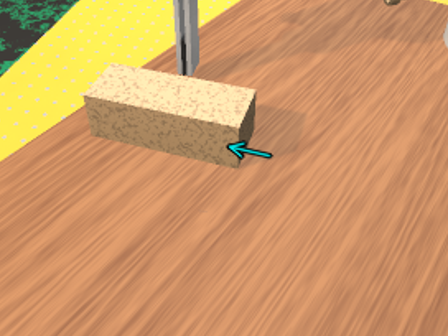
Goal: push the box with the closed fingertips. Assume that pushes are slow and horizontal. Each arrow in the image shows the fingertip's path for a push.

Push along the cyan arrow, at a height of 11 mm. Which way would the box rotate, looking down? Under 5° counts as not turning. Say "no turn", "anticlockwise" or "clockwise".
no turn
